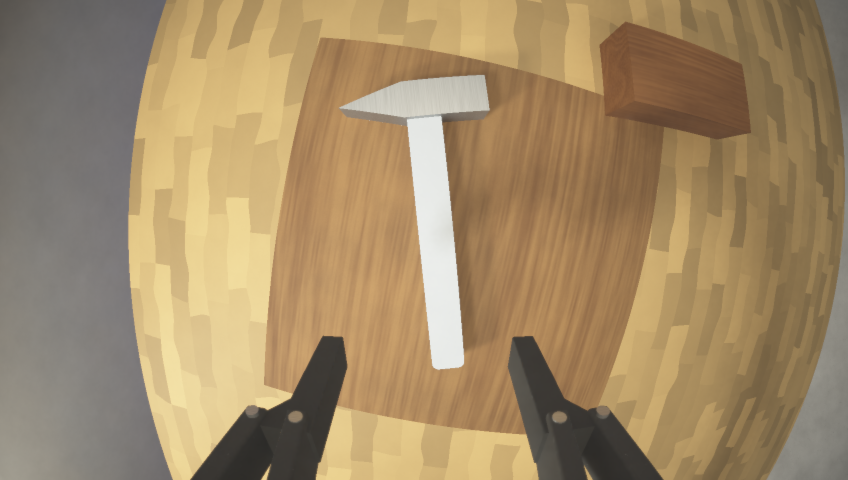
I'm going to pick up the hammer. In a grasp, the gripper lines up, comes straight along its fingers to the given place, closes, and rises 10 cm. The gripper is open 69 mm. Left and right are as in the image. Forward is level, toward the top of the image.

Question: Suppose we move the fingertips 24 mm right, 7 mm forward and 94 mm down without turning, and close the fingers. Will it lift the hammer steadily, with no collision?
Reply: No
